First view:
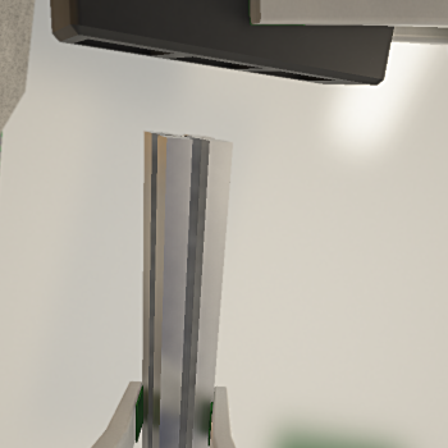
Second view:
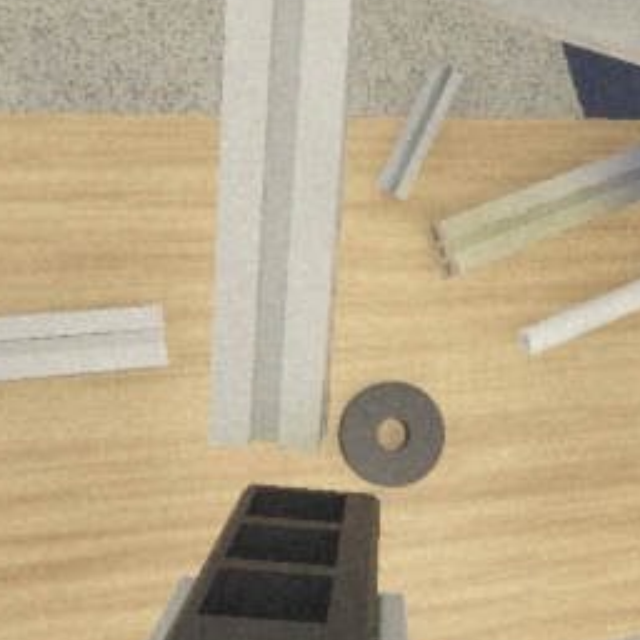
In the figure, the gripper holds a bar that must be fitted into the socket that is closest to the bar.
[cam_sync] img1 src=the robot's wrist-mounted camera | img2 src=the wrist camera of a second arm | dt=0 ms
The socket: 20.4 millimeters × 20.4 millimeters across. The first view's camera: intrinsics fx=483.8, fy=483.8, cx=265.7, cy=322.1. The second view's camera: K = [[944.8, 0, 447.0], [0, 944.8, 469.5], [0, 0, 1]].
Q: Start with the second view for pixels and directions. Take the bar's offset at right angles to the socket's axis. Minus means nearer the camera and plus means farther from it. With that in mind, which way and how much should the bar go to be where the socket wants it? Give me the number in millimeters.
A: -5.5 mm

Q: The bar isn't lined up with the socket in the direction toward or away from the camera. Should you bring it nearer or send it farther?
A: Nearer

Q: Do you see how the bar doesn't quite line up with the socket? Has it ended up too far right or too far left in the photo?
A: It's ended up too far left.
